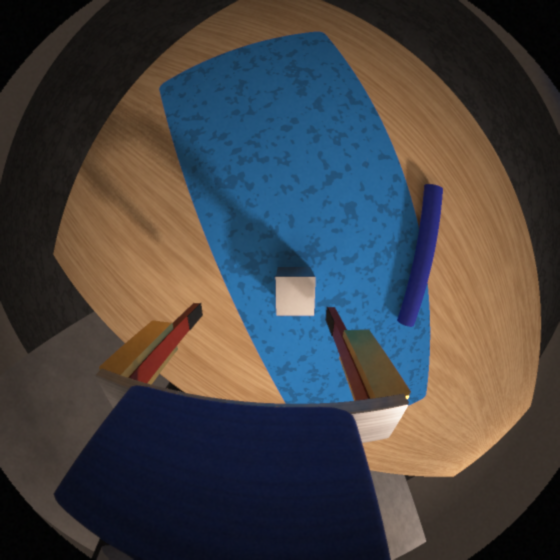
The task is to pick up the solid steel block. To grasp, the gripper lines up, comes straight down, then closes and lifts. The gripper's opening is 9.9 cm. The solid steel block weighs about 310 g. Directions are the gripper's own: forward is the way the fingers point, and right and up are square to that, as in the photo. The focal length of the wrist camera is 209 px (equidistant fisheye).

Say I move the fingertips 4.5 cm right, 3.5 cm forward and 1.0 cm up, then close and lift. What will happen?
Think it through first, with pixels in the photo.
Open fingertips: [260, 286] and [365, 288]
Their height above the table: 1.4 cm
Way in: clear.
The fingers overlap it by 2.4 cm from their tips.
Width at the pads: 3.1 cm
Once gripped, the pads press on it head-on.
Weight: about 310 g
Center of mass: [294, 289], 0.1 cm horizontally from the middle of where it's gripped
The pads can hold that.
Answer: It's held firmly, and lifts cleanly.
